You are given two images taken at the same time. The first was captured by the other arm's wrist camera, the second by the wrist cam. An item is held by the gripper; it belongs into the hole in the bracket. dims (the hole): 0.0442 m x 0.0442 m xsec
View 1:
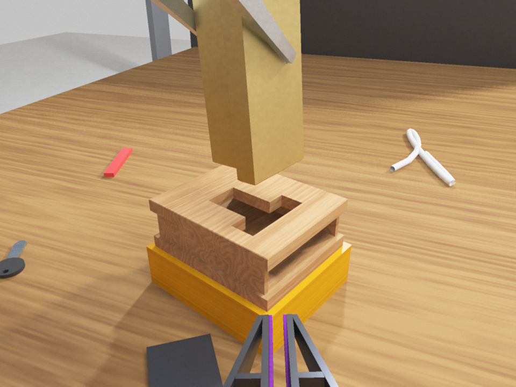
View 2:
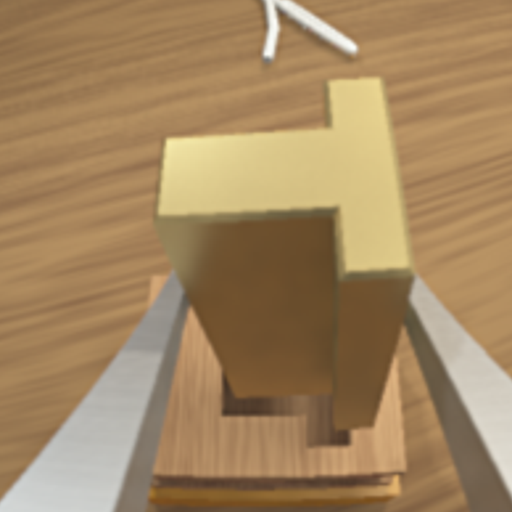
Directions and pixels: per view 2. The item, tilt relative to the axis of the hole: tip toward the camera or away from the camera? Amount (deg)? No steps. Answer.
Away, 1 deg
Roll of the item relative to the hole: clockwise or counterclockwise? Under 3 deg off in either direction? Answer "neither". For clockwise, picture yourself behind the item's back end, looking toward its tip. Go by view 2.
neither
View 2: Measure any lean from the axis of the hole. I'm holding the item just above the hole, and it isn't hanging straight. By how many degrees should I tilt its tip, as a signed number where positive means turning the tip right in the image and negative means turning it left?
-5°
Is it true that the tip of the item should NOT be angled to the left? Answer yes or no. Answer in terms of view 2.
no
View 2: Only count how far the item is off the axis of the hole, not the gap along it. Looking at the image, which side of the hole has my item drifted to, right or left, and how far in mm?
Right, 4.9 mm
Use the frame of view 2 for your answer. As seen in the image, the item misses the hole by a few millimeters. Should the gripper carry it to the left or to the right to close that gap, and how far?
To the left, 4.9 mm
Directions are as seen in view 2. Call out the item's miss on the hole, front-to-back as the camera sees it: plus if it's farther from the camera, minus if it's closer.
-2.2 mm
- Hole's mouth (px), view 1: (248, 205)
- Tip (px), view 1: (251, 165)
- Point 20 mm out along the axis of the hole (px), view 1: (248, 174)
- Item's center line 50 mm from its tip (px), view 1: (242, 68)
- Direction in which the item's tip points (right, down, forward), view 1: [0.07, 0.90, 0.43]
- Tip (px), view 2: (302, 368)
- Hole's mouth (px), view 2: (285, 386)
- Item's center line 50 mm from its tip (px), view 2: (294, 302)
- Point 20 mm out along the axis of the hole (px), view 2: (286, 368)
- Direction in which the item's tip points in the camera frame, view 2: [0.09, 0.62, 0.78]
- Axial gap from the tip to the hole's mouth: 27.8 mm
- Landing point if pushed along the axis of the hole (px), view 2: (298, 393)
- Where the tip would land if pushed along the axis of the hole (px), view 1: (251, 210)
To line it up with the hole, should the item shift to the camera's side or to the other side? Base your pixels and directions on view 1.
the other side
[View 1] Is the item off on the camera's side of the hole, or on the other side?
the camera's side
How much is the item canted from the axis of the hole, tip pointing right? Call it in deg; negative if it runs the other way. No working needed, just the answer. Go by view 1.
4
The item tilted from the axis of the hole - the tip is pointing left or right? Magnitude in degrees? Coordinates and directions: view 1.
Right, 4 deg
